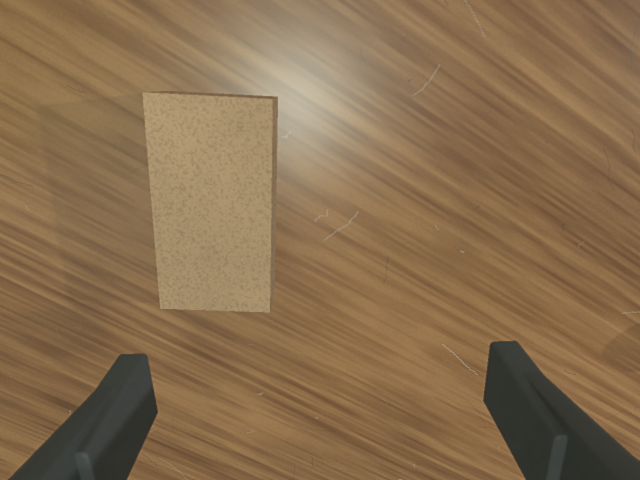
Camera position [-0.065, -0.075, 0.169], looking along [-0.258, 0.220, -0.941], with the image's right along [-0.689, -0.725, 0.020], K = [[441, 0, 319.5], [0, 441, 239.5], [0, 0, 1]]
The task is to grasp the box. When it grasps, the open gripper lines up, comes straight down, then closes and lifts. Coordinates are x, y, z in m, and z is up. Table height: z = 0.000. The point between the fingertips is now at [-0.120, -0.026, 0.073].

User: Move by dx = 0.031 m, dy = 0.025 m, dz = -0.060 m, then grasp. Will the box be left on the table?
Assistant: No.

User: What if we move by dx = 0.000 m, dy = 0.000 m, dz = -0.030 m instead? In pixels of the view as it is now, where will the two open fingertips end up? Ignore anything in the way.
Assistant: [184, 323] and [451, 314]

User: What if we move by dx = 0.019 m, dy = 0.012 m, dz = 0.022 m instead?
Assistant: [10, 433] and [427, 418]

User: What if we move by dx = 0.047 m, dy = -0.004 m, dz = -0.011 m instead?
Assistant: [33, 238] and [374, 227]

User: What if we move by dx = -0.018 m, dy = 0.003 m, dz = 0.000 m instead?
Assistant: [197, 428] and [515, 417]

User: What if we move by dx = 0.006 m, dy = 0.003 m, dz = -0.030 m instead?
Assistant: [163, 318] and [432, 309]
